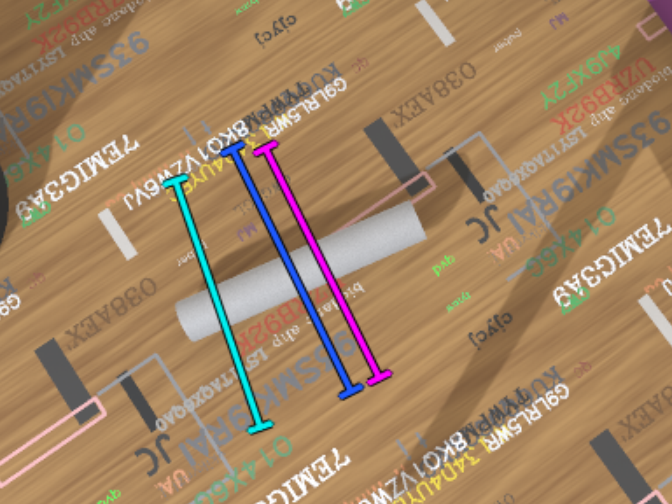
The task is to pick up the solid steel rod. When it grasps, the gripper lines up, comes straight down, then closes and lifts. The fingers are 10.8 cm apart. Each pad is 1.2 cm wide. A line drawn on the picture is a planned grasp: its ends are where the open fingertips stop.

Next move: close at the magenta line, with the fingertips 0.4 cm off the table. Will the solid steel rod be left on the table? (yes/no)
no
